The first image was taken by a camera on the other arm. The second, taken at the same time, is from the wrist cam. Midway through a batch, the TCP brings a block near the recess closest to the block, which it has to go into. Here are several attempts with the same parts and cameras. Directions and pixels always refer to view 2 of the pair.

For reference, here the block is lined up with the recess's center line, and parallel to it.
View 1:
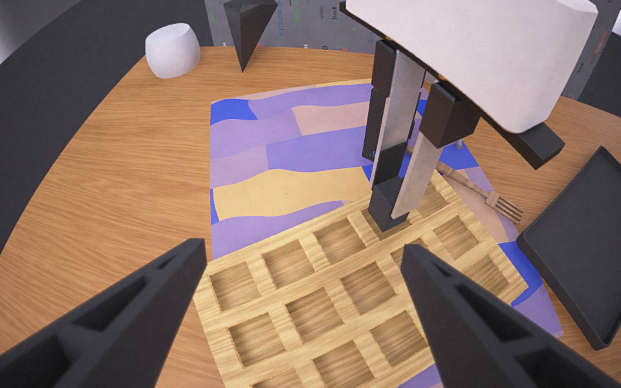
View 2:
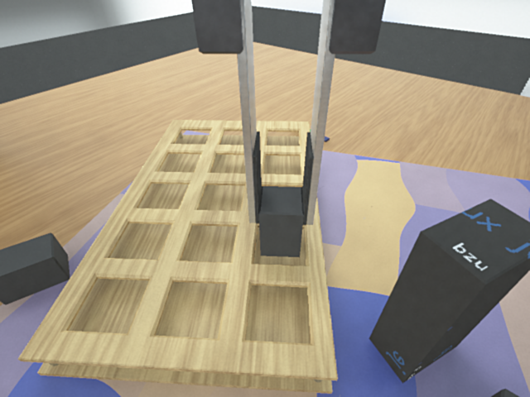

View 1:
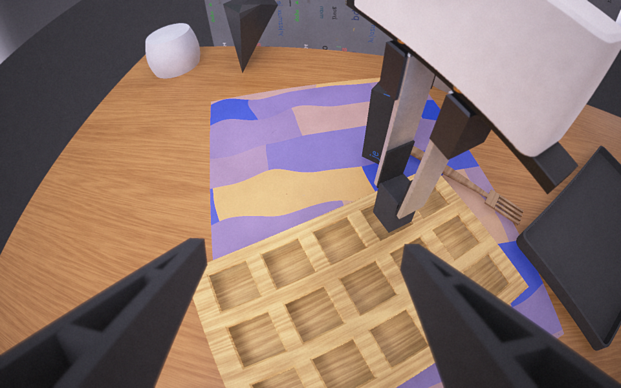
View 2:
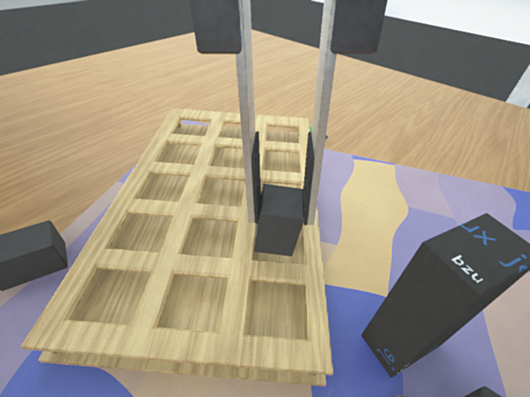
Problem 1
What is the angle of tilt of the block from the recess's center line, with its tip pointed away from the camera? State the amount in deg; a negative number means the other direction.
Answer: 2

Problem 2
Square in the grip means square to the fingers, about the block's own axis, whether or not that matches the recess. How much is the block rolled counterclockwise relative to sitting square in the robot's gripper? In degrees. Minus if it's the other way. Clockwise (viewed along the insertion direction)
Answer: 0

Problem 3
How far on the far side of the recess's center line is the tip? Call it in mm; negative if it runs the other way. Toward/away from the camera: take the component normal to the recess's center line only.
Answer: -2.1

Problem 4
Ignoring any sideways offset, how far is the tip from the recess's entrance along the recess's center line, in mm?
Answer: 2.7 mm

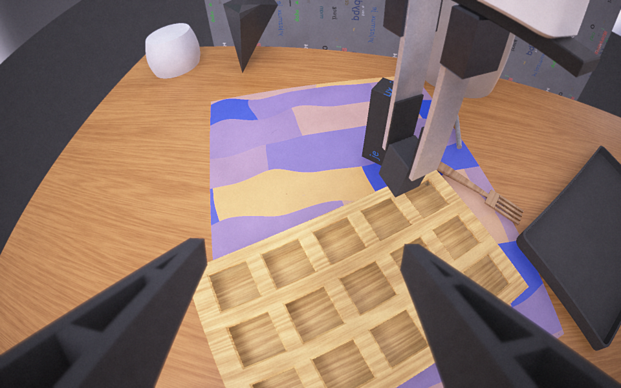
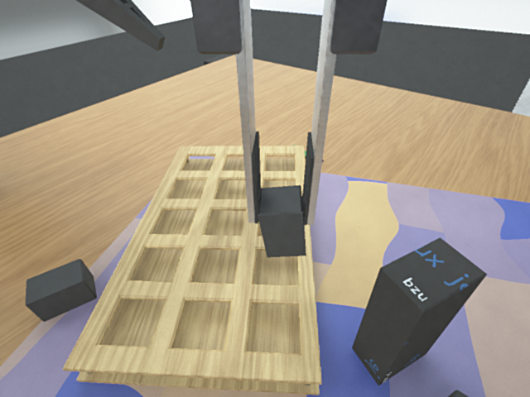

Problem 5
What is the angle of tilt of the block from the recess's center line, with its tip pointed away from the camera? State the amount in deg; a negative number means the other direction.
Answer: 0

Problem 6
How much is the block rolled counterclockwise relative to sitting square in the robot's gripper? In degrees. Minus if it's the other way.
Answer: 0

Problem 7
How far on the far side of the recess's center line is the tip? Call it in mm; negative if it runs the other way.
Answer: -7.9

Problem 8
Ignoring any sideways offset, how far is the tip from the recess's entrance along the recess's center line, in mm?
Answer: 30.7 mm
